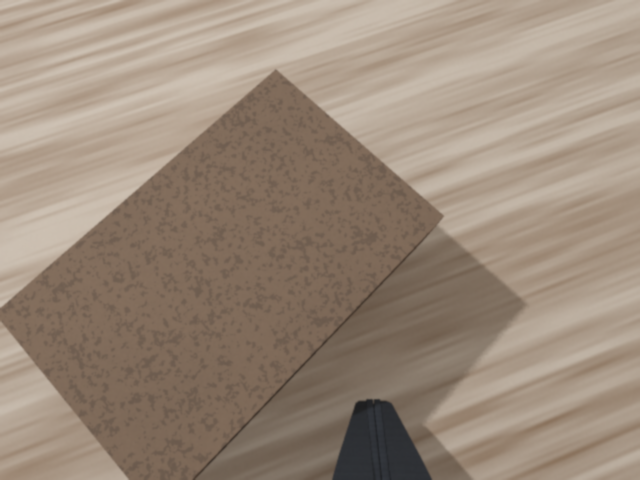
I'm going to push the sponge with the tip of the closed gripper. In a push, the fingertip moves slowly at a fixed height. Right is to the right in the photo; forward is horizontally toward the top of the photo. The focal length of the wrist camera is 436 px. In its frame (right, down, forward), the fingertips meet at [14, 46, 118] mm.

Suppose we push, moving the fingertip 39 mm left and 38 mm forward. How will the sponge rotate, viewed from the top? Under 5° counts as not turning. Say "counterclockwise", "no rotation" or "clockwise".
no rotation
